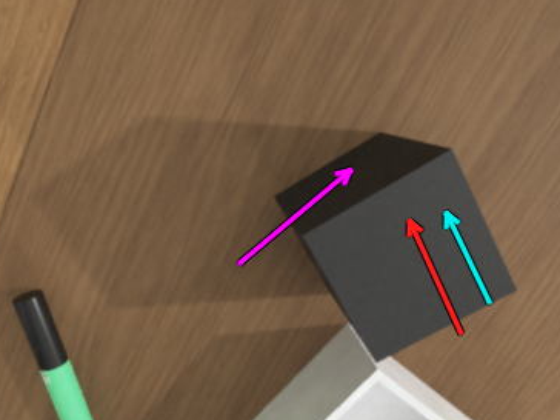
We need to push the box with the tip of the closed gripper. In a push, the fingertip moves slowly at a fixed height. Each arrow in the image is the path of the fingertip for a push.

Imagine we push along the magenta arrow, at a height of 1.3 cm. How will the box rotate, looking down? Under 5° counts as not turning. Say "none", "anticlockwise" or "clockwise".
clockwise
